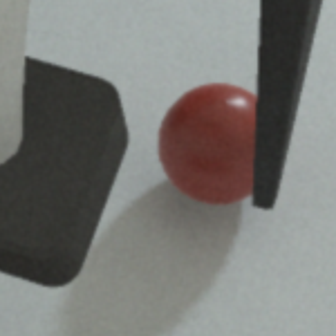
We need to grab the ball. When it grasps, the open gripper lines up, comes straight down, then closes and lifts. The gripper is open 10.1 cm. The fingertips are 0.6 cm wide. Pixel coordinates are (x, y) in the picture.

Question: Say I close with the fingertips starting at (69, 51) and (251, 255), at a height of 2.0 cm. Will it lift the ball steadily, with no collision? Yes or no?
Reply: No
